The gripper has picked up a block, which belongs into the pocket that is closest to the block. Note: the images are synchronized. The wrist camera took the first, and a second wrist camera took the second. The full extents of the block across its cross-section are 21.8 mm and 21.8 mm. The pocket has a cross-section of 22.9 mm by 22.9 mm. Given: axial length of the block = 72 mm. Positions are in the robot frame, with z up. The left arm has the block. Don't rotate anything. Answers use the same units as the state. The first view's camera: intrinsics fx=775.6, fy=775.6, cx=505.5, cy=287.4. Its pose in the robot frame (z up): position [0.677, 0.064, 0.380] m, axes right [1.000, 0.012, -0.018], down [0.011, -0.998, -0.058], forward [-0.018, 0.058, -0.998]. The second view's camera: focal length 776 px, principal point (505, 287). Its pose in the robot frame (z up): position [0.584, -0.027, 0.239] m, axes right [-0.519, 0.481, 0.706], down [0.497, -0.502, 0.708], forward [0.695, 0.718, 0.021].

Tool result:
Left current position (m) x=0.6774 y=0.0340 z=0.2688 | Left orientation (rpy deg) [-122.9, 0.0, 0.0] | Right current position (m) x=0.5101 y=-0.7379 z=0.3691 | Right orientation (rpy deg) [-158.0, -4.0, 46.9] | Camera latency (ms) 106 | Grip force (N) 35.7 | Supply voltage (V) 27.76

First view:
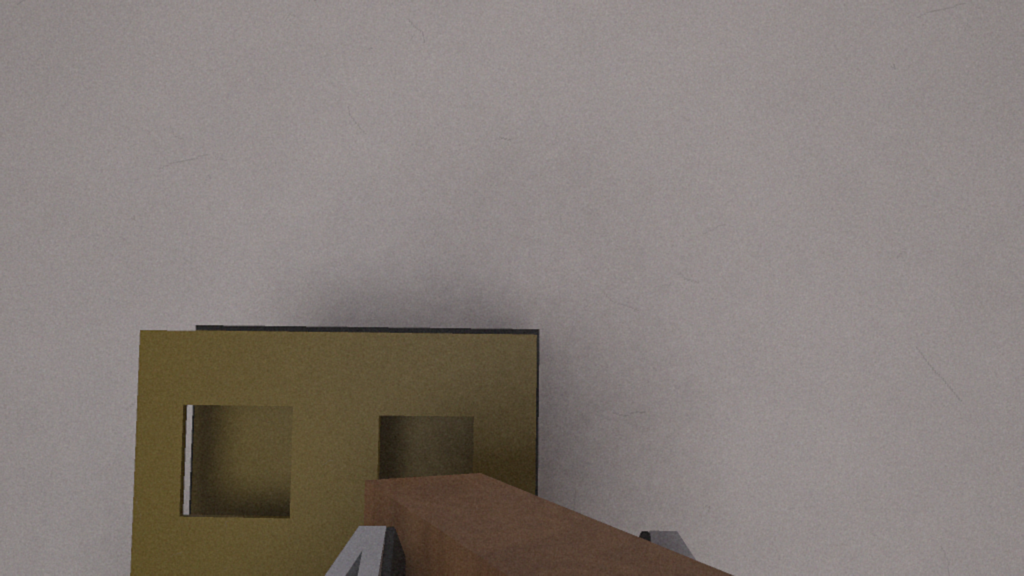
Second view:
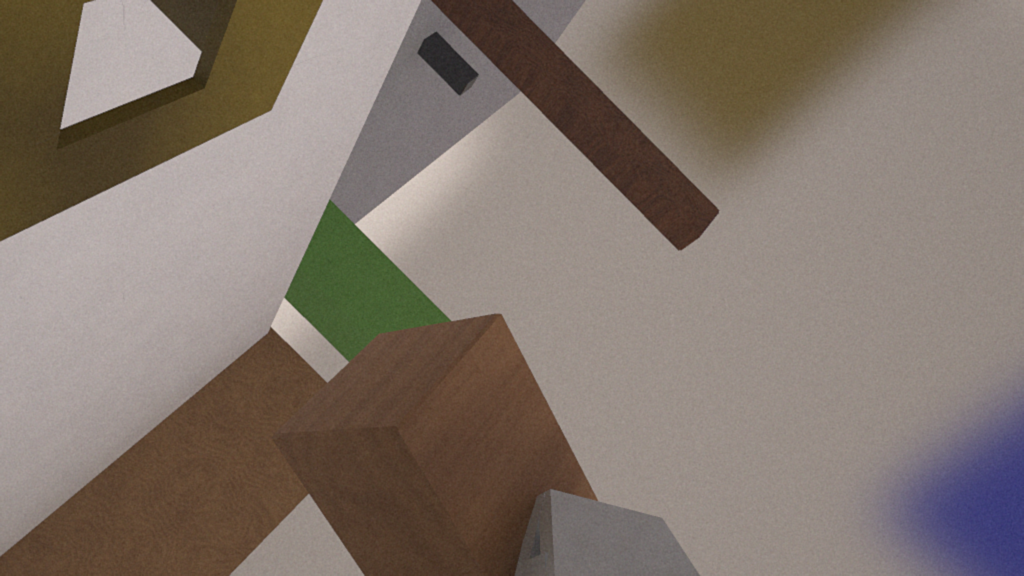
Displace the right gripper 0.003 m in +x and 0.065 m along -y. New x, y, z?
x=0.5131 y=-0.8029 z=0.3691
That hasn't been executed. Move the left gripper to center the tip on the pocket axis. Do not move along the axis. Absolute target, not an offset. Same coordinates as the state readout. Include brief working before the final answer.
Now at x=0.6774 y=0.0340 z=0.2688
Move by x=-0.0052 y=0.0053 z=0.0000
x: 0.6774 - 0.0052 = 0.6722
y: 0.0340 + 0.0053 = 0.0393
z: 0.2688 + 0.0000 = 0.2688
Answer: x=0.6722 y=0.0393 z=0.2688
